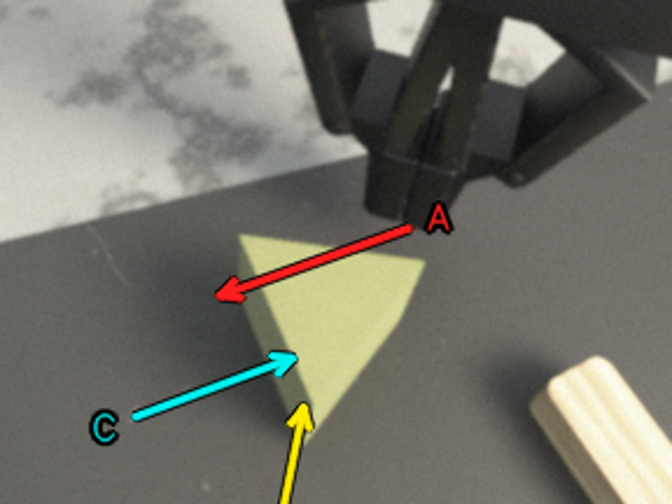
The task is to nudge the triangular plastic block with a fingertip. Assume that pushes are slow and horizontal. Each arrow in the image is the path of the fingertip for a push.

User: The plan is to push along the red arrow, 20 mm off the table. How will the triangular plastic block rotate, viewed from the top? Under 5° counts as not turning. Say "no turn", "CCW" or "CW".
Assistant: CCW
